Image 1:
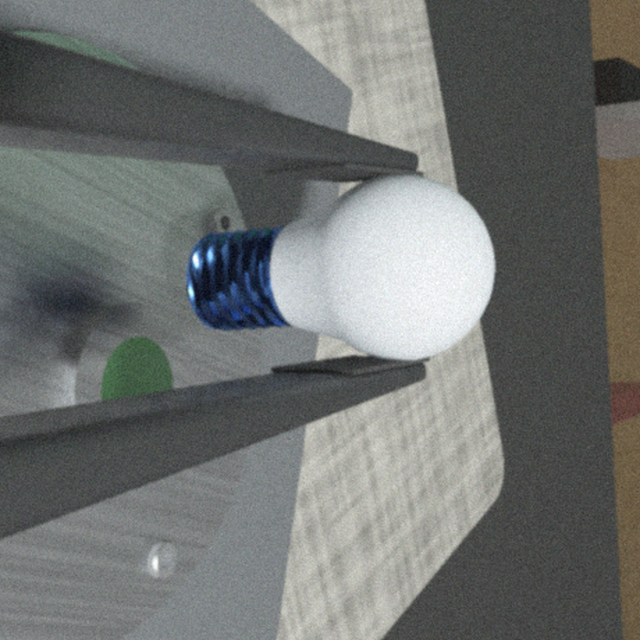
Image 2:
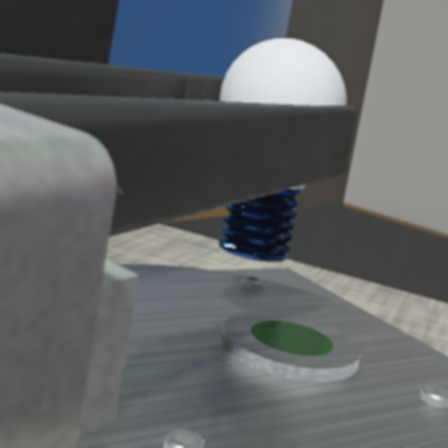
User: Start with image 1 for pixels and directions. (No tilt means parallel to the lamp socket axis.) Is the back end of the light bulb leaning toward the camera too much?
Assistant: No
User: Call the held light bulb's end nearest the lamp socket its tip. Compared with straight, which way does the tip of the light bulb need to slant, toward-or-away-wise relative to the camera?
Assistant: Away from the camera
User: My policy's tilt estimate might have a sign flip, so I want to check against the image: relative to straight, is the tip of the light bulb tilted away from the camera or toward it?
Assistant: The tip is tilted toward the camera.
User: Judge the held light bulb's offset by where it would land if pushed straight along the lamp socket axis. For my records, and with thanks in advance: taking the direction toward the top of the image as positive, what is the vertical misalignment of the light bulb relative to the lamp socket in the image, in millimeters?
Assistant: +17.8 mm
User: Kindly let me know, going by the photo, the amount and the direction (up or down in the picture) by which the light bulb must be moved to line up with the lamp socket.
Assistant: Down, 17.8 mm
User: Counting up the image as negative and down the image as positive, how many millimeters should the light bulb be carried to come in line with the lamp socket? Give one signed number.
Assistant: +17.8 mm
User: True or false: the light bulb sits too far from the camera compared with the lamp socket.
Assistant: True
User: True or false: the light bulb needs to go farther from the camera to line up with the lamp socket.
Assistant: False
